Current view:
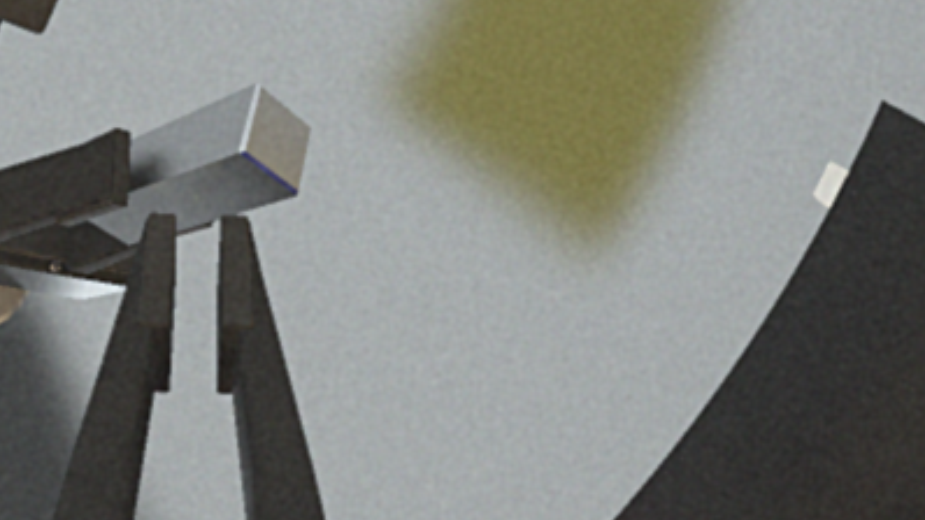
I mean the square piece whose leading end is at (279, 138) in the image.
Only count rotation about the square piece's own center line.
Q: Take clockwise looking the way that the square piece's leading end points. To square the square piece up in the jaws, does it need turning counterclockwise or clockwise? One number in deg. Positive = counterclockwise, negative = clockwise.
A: -18
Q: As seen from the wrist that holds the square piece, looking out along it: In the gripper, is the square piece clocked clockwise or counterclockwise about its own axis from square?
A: counterclockwise
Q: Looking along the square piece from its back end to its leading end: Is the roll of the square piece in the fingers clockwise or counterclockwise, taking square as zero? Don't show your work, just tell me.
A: counterclockwise
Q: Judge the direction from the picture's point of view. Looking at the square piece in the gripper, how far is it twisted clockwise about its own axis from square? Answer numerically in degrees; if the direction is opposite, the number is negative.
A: 18
